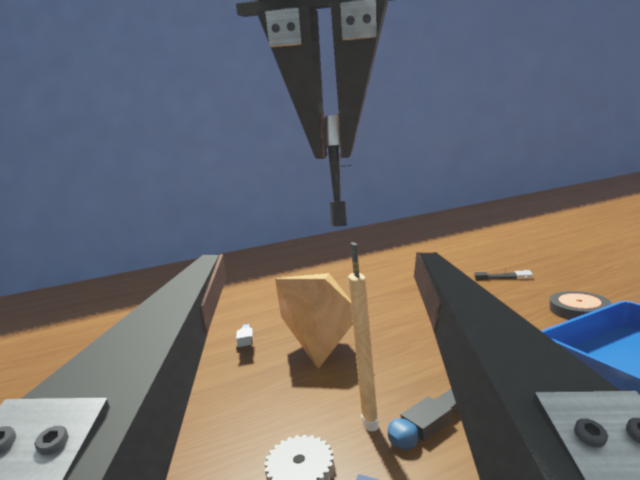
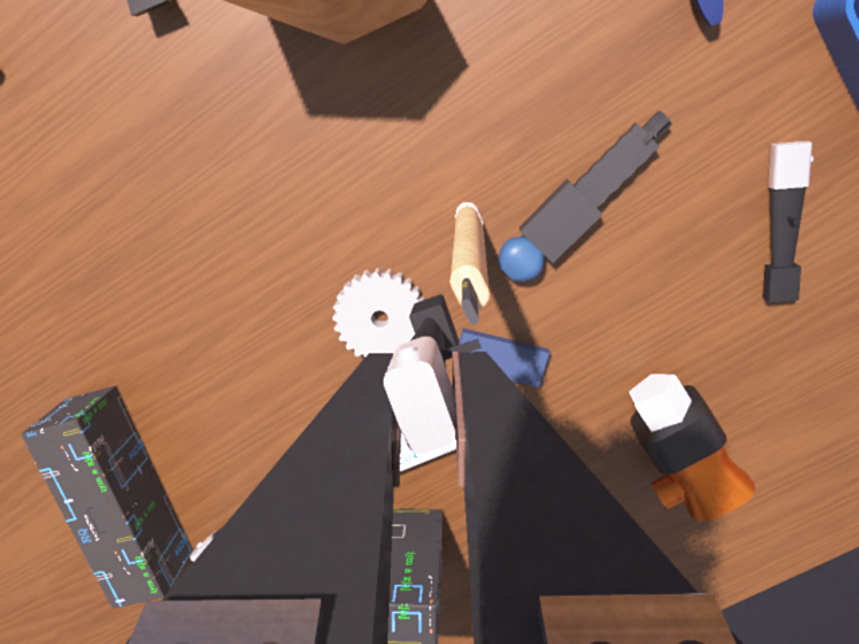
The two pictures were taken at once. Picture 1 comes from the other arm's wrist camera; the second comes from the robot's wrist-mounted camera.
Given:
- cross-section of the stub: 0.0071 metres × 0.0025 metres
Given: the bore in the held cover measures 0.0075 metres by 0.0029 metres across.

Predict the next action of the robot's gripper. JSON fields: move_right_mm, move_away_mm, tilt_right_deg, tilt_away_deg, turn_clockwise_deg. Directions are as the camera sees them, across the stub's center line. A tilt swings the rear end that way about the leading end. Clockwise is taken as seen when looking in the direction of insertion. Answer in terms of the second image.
{"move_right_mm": 8.1, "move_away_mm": 0.7, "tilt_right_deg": 0, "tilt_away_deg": 7, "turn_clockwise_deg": -6}
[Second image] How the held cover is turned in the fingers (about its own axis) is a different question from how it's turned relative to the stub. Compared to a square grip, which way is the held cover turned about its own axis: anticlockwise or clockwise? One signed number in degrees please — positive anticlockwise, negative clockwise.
19
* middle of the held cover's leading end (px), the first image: (339, 225)
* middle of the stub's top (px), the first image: (353, 243)
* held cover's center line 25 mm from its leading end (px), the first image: (335, 184)
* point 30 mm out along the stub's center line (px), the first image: (349, 194)
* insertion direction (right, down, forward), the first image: [0.11, 0.97, 0.22]
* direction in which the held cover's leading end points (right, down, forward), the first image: [0.08, 0.99, 0.10]
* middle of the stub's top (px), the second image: (469, 312)
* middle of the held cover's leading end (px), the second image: (436, 322)
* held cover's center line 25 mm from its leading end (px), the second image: (431, 346)
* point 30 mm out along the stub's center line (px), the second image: (470, 355)
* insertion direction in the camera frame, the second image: [0.05, -0.33, 0.94]
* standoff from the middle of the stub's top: 11 mm
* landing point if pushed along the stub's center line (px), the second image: (438, 307)
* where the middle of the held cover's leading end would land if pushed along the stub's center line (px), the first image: (340, 243)
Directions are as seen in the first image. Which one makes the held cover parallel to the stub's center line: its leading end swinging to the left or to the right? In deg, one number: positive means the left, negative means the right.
-1
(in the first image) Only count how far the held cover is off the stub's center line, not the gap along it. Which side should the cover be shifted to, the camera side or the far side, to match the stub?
The camera side, 2 mm.
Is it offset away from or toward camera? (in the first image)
Away
